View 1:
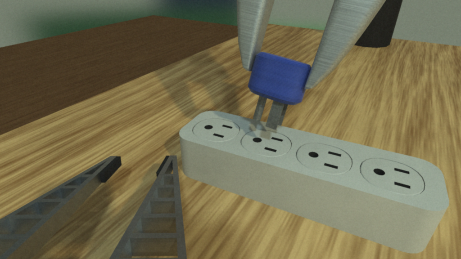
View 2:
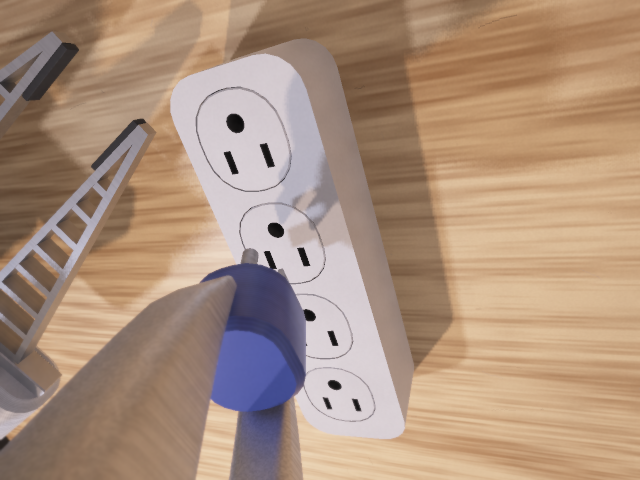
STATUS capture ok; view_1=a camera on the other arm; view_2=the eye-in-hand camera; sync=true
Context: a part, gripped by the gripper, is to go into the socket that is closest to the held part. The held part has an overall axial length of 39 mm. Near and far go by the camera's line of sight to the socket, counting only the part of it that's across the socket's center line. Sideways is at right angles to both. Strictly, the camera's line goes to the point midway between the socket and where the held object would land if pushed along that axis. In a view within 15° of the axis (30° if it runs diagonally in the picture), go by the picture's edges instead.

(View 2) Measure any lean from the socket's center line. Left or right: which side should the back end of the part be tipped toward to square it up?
Left

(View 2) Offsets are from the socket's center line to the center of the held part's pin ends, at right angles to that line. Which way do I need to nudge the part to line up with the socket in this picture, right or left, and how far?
Right, 1.7 mm

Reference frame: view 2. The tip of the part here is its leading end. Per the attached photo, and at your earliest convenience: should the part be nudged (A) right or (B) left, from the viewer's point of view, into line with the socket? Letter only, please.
A
